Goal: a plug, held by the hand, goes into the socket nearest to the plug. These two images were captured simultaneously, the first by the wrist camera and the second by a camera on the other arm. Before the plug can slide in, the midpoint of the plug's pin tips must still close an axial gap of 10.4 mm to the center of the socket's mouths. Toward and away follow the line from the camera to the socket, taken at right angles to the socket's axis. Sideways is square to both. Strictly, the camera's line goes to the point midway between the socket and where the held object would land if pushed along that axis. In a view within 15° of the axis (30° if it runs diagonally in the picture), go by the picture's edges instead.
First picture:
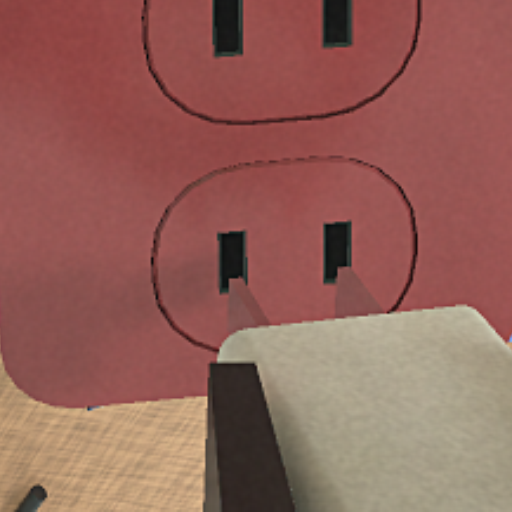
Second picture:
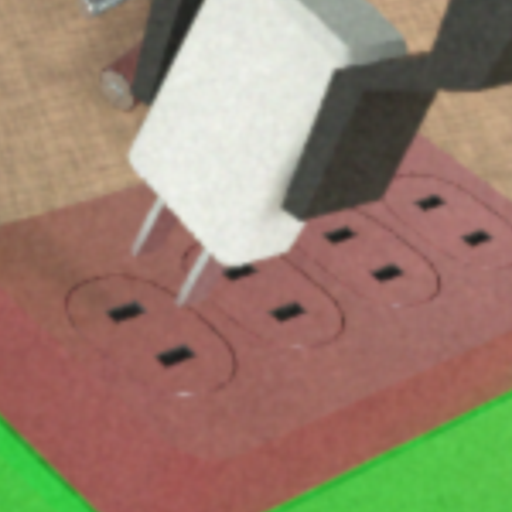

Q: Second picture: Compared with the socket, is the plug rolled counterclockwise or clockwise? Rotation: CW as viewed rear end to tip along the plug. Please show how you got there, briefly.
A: Across its tip, its midline runs from [142, 249] to [191, 305]
Matched to the socket, that would run from [140, 249] to [193, 304]
So it's rolled about 3° clockwise
Answer: Clockwise
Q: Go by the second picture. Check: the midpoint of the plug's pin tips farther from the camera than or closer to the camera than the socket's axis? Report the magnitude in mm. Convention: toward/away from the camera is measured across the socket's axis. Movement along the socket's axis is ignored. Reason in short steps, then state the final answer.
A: The second picture: tip at [166, 277], socket at [150, 333]
The first picture: tip at [287, 295], socket at [285, 257]
Let g be the gap along the axis, d the offset away from the second picture's camera, and s the offset to the right in the second picture
s ≈ -1.2 mm
In the second picture it looks 9.9 mm out along the axis: 0.82 g + 0.57 d = 9.9
In the first picture it looks 3.8 mm out along the axis: 0.55 g - 0.82 d - 0.14 s = 3.8
Solving: g = 10.3 mm, d = 2.5 mm
Answer: 2.5 mm farther
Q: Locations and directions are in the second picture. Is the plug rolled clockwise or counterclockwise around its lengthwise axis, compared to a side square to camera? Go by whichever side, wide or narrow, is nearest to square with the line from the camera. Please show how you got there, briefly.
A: Across its tip, its midline runs from [142, 249] to [191, 305]
Square to the camera, that would run from [130, 257] to [203, 296]
So it's rolled about 32° clockwise
Answer: Clockwise
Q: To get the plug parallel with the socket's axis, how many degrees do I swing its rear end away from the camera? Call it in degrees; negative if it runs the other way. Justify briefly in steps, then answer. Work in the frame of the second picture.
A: If it were straight, the plug would be seen about 57° from end-on
It's seen about 54° from end-on
Its rear end leans 57 - 54 = 3° closer to the camera, so its tip points farther from the camera
Answer: 3
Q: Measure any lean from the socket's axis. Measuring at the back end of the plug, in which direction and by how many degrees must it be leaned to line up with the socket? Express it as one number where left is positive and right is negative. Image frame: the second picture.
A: +5°
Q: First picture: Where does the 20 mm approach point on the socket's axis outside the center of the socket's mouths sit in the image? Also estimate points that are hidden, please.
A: [331, 355]
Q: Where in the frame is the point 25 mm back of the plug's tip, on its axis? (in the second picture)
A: [227, 166]
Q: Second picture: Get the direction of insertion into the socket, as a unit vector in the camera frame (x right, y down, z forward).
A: [-0.25, 0.72, 0.65]
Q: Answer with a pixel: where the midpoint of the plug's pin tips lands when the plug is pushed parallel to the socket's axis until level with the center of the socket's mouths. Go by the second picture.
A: [147, 323]
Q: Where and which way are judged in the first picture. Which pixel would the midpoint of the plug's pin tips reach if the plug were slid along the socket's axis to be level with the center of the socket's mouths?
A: [265, 248]
